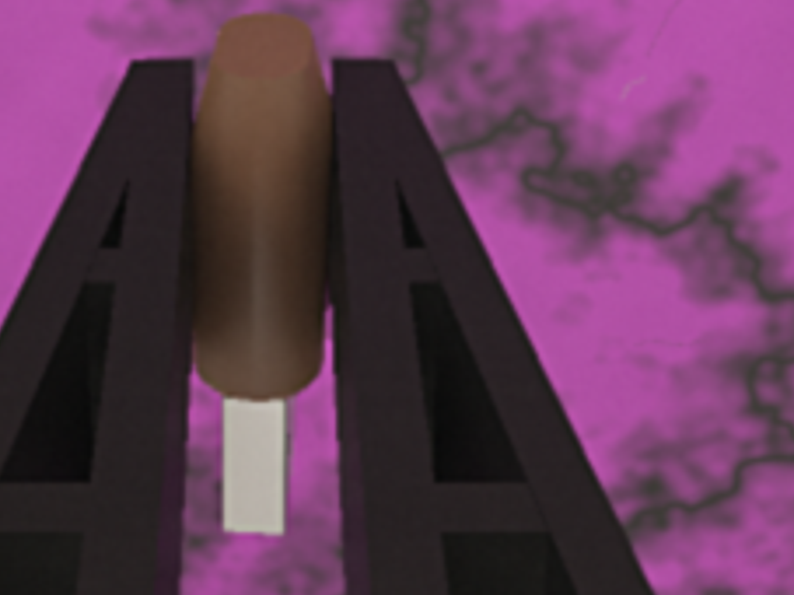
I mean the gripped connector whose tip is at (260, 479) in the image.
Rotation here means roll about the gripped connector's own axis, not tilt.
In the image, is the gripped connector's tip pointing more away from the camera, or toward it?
away
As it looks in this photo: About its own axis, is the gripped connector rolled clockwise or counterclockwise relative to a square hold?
clockwise
